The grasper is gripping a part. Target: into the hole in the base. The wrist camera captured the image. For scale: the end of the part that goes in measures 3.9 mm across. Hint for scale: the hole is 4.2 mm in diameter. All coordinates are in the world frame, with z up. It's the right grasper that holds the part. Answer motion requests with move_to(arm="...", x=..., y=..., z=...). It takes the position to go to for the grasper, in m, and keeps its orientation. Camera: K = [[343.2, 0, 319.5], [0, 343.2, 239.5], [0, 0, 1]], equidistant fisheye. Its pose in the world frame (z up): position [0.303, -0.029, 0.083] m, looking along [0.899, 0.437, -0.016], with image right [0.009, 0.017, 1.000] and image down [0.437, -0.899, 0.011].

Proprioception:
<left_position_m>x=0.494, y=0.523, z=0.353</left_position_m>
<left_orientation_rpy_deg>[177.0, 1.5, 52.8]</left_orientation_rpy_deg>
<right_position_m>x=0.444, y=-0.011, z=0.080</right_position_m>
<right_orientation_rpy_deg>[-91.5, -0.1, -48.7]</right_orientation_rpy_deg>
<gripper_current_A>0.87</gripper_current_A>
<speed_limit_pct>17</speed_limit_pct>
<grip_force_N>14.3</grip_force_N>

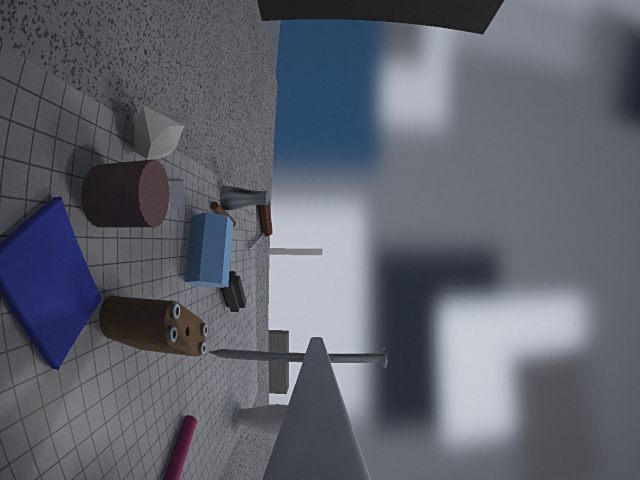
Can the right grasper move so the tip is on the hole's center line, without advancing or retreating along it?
move_to(arm="right", x=0.436, y=-0.004, z=0.080)
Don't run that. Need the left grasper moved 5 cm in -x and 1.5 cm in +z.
move_to(arm="left", x=0.444, y=0.523, z=0.368)
